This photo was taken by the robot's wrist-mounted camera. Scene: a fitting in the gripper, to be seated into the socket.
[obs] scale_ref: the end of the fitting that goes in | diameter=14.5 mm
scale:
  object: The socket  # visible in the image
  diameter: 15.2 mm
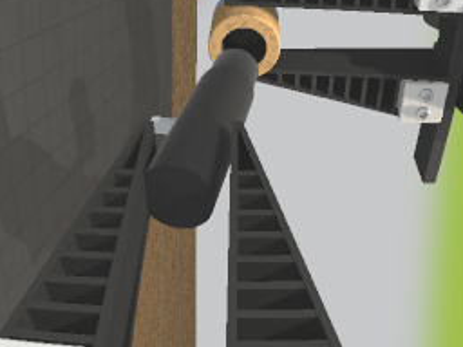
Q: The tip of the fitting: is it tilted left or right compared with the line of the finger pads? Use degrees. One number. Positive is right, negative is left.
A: 10

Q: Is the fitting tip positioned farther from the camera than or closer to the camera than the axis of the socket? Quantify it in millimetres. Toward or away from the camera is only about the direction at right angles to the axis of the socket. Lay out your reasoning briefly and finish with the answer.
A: Tip at (236, 69), socket at (244, 48)
Gap along the axis ≈ 10.4 mm
Pushed straight in, it lands at (237, 53)
Its miss has a component of 5.7 px farther from the camera
Scale that way ≈ 2.64 px/mm
Offset = 5.7 / 2.64 = 2.2 mm
Answer: Farther, 2.2 mm

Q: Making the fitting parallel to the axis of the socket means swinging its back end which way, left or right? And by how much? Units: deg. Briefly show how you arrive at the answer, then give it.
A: Tip at (236, 69)
50 mm back along its center line: (198, 149)
If it were straight, that would be at (228, 170)
The difference has a component of 31.1 px left
At about 4.09 px/mm, that's 31.1 / 4.09 = 7.6 mm
Its back end leans asin(7.6 / 50) = 9° that way, so its tip points right
Answer: Right, 9 deg
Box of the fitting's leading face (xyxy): [215, 48, 257, 88]
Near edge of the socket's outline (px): (245, 27)
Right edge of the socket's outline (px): (266, 49)
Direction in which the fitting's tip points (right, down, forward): [0.19, -0.45, 0.87]
